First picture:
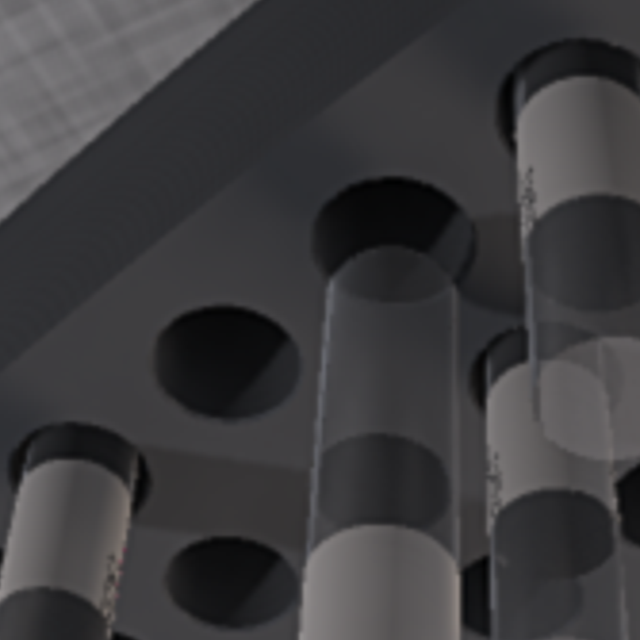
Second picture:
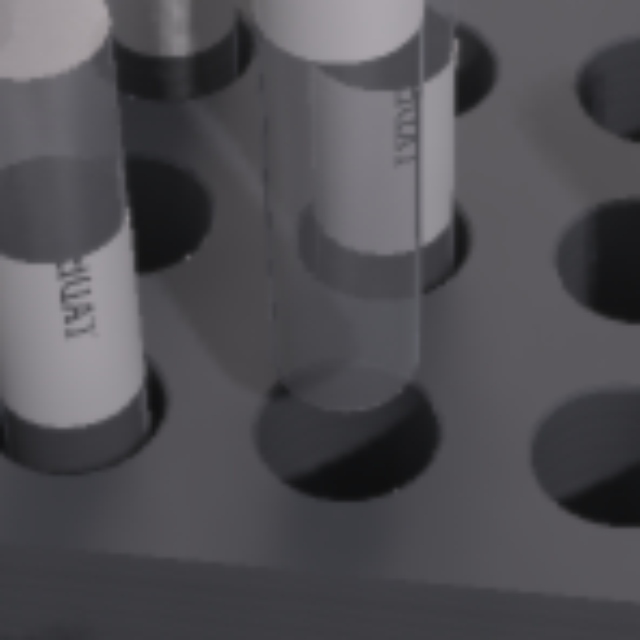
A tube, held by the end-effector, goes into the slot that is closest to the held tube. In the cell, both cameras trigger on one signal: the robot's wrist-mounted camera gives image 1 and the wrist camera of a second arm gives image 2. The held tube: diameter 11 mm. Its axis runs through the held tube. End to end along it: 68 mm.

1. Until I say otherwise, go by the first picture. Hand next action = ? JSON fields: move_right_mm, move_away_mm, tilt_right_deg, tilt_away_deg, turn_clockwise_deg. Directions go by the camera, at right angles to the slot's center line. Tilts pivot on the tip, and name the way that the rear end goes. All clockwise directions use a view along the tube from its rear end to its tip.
{"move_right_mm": 0.0, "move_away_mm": 0.0, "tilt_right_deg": 0, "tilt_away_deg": 0, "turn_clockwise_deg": 0}
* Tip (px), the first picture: [392, 293]
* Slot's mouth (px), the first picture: [393, 244]
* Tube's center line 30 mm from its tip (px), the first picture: [383, 541]
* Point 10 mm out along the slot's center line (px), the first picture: [391, 312]
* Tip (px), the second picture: [346, 362]
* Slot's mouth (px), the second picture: [347, 428]
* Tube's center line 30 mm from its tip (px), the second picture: [339, 53]
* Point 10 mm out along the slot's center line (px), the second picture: [345, 337]
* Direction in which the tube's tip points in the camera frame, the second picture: [-0.04, 0.67, 0.74]
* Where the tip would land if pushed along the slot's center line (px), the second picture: [347, 428]
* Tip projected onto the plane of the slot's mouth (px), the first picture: [394, 244]
